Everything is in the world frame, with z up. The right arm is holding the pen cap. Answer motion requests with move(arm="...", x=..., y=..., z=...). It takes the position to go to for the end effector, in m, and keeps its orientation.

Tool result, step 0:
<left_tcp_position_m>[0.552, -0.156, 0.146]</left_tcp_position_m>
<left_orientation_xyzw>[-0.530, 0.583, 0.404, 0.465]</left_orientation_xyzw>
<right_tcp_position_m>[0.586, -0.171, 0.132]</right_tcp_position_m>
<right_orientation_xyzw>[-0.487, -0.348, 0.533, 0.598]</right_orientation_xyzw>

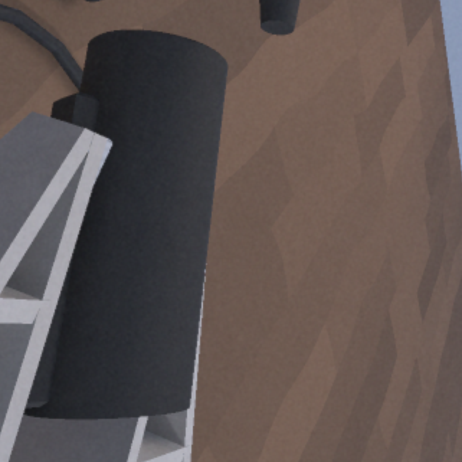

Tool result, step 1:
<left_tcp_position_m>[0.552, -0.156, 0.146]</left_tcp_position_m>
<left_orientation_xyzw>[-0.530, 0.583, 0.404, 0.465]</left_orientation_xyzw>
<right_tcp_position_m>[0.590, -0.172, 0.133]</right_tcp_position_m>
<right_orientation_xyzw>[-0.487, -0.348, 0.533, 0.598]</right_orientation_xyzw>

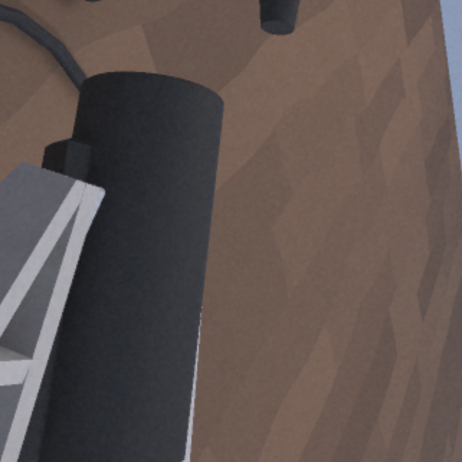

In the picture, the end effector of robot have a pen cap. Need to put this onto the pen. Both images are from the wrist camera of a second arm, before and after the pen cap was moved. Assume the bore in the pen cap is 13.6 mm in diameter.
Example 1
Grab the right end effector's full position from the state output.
[0.590, -0.172, 0.133]
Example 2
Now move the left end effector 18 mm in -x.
move(arm="left", x=0.534, y=-0.156, z=0.146)
